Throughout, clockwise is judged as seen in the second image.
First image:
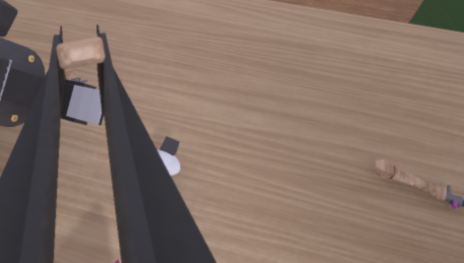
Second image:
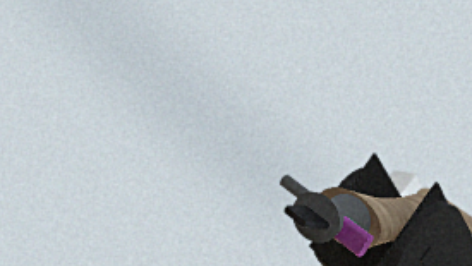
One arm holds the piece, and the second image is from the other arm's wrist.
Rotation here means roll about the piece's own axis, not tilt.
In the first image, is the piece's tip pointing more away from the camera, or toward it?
away
